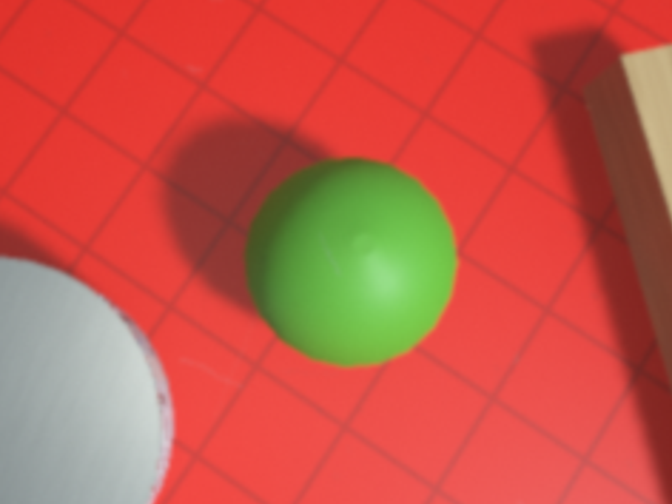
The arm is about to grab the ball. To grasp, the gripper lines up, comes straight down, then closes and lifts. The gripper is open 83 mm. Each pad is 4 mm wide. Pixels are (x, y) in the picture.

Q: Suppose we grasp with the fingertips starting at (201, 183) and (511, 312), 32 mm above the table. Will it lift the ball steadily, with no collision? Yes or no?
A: Yes
